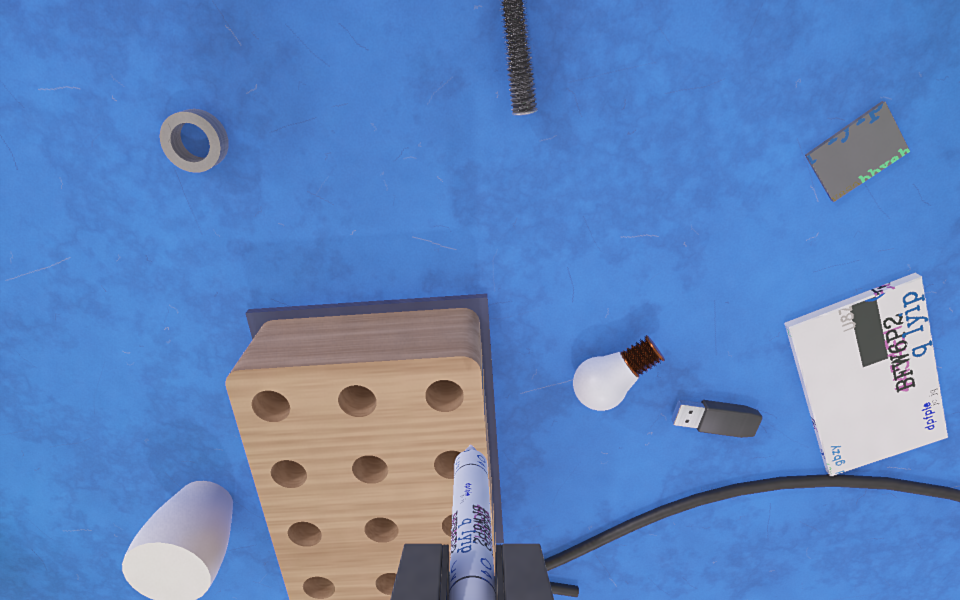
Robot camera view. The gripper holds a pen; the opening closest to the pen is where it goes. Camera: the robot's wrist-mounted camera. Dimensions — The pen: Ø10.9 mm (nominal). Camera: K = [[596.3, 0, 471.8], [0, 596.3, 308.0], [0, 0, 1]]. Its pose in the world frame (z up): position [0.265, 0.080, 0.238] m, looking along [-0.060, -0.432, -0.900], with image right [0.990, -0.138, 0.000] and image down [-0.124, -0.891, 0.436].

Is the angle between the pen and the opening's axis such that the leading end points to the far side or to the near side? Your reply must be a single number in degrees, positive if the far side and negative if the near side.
13
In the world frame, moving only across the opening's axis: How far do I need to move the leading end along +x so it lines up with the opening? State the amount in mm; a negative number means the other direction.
-9.3
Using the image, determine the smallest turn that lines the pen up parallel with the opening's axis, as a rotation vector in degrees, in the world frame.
[12, -2, 0]
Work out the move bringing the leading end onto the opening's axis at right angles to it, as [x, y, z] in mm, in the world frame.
[-9.3, 6.8, 0.0]
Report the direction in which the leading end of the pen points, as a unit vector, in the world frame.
[-0.04, -0.22, -0.98]
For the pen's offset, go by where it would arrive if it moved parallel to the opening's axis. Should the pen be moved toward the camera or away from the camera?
toward the camera
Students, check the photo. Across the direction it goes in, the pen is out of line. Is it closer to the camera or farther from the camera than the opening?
Farther
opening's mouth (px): (444, 396)
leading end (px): (470, 446)
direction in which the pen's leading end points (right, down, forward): [-0.01, -0.23, 0.97]
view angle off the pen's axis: 26°
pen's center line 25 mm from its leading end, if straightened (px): (470, 496)
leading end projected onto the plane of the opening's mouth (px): (470, 407)
